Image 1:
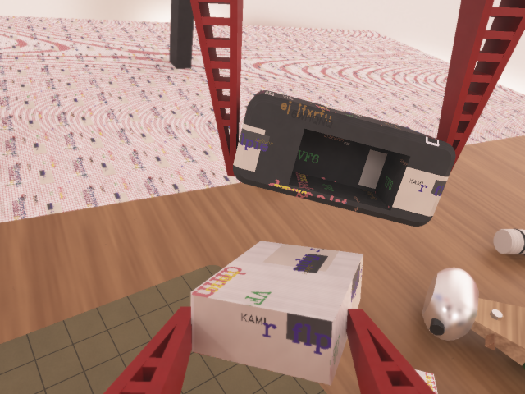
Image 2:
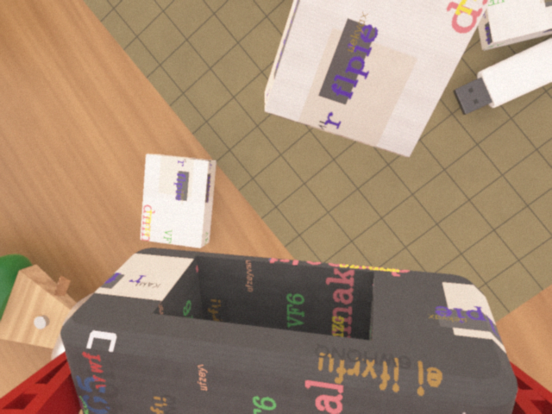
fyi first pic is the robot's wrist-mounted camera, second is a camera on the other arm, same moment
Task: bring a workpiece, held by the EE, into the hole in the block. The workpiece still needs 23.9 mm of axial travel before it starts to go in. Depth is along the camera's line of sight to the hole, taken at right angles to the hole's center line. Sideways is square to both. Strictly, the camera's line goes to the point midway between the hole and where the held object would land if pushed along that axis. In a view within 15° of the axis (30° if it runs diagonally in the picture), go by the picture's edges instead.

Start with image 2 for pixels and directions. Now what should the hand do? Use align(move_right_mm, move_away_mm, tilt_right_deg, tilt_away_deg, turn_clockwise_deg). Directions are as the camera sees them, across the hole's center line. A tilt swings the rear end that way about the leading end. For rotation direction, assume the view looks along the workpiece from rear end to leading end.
align(-12.1, -25.3, -20, 4, 14)
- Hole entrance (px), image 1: (348, 170)
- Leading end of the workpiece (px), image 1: (309, 269)
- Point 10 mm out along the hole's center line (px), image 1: (354, 177)
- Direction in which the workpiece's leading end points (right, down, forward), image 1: [0.35, -0.16, 0.92]
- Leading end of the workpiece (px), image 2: (333, 124)
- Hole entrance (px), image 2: (270, 291)
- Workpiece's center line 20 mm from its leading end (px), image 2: (374, 25)
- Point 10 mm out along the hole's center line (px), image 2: (268, 241)
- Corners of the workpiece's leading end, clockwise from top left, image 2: (264, 93), (391, 134), (408, 158), (264, 112)
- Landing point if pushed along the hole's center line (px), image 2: (330, 227)
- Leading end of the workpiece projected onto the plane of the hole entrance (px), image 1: (302, 238)
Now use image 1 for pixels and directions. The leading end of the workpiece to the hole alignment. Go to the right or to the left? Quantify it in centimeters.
Right, 2.30 cm
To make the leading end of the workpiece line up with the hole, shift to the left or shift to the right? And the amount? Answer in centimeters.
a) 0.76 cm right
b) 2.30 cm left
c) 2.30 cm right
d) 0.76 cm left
c
